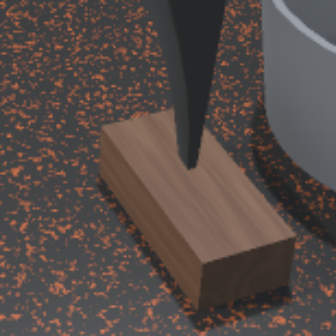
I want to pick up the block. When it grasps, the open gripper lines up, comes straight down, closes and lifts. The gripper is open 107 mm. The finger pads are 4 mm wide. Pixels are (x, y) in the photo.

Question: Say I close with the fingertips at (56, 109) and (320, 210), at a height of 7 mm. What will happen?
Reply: It slips out as the fingers close.
